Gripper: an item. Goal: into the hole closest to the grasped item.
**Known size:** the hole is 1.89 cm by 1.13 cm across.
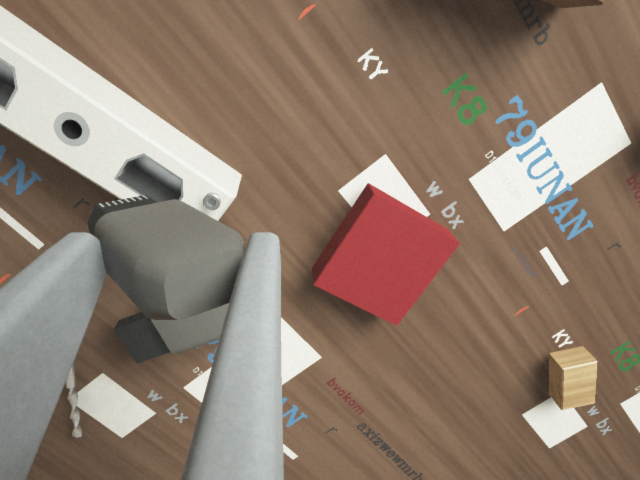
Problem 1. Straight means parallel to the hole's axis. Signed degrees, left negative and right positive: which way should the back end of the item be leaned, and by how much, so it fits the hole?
-35°

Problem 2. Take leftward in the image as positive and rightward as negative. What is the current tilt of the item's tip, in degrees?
35°

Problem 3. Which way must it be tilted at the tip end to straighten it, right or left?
right

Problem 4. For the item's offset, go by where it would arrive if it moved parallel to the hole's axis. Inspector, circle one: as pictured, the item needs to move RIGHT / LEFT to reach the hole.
Right

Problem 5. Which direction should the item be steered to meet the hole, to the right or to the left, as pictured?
It should be steered to the right.

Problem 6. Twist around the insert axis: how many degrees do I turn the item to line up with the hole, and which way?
38°, clockwise

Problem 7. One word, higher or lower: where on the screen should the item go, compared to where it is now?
higher

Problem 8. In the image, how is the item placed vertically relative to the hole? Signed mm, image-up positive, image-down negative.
-2.2 mm
